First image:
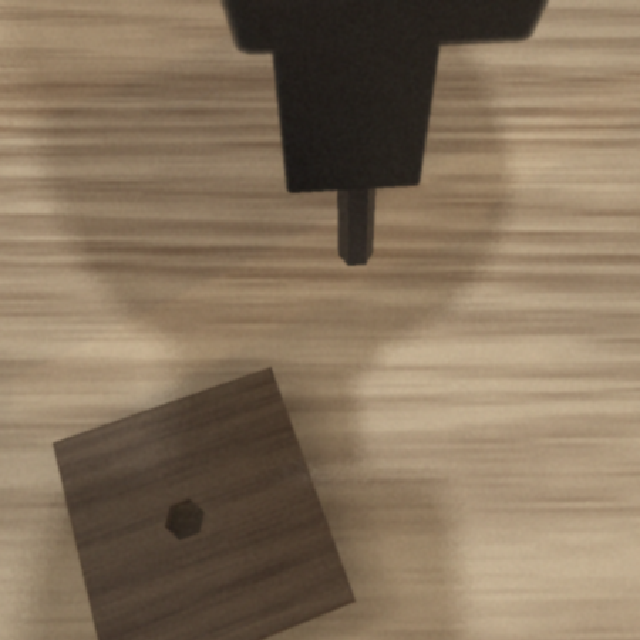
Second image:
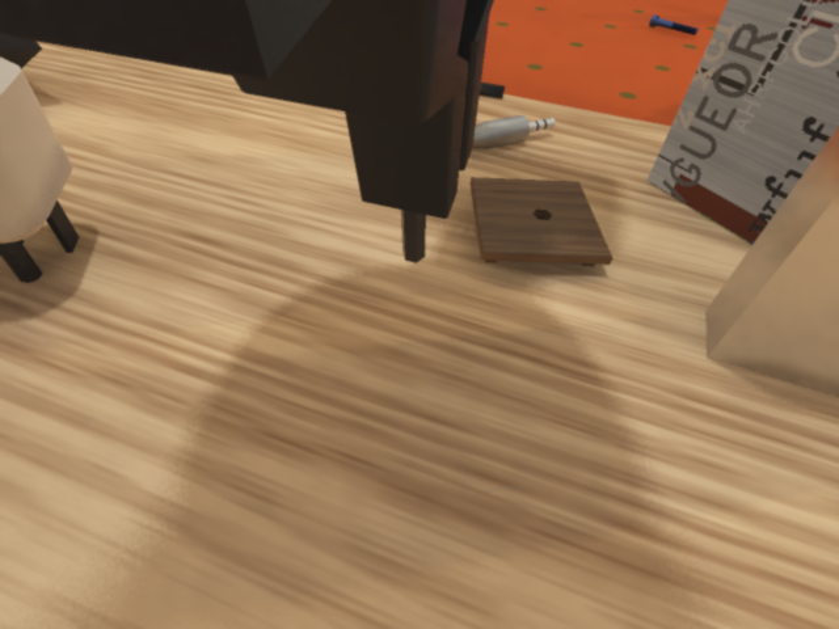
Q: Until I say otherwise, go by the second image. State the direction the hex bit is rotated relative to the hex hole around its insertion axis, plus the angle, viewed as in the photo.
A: clockwise, 16°
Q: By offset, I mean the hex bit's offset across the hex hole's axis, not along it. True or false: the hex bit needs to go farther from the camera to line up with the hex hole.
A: True
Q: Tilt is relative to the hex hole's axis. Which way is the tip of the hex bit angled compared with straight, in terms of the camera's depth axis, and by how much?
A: Away from the camera, 11°
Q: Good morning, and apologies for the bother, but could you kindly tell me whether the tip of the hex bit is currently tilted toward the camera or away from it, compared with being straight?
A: Away
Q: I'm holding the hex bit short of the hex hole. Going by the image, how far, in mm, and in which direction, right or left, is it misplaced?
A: 29 mm, left
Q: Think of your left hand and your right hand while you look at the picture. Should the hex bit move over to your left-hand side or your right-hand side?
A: It should move over to the right-hand side.
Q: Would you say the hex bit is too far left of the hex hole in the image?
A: Yes
